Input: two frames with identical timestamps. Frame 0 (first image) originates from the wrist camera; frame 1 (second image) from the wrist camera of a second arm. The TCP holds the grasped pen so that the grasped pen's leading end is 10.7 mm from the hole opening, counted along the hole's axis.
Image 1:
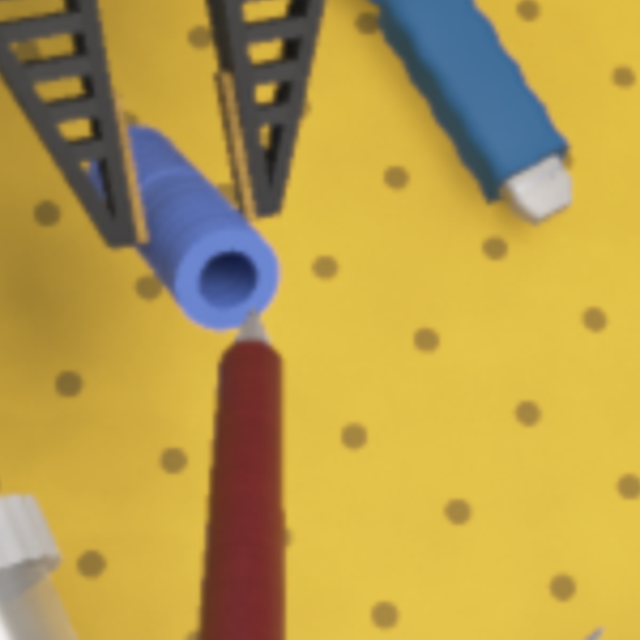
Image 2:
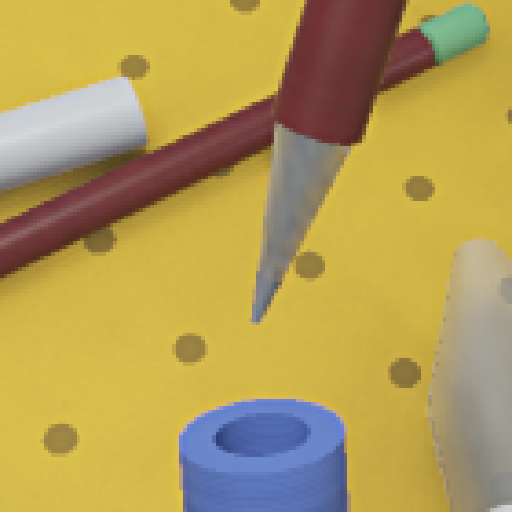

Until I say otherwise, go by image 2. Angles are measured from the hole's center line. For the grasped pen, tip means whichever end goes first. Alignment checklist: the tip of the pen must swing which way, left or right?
right
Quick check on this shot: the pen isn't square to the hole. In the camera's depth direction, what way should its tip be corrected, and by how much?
Toward the camera, 4°
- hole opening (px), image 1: x=228, y=279
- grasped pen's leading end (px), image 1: x=253, y=309
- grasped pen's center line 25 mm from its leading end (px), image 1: x=250, y=390
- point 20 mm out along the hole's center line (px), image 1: x=277, y=337
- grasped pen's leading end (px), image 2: x=255, y=322
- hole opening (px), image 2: x=262, y=434
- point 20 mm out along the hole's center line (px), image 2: x=248, y=221
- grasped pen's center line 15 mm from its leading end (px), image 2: x=304, y=165
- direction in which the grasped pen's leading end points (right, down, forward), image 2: [-0.31, 0.91, 0.28]
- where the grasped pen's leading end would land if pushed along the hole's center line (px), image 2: x=262, y=434
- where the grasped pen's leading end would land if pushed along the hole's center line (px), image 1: x=227, y=280
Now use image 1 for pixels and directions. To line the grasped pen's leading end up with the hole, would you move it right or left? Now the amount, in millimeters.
0.0 mm
